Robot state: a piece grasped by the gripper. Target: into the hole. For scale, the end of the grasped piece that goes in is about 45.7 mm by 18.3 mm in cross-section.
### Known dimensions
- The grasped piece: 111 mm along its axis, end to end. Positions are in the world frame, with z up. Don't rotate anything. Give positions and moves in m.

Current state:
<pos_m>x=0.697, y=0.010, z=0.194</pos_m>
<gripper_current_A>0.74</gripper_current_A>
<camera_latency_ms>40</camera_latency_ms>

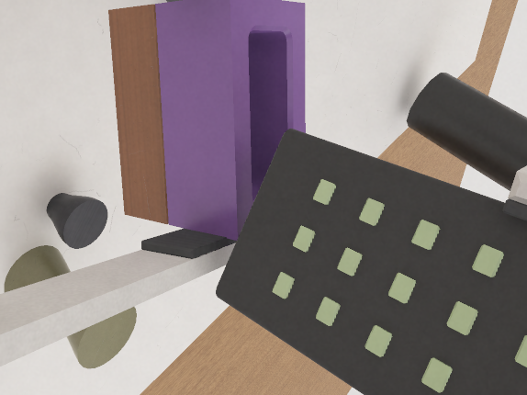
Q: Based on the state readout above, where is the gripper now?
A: x=0.697, y=0.010, z=0.194
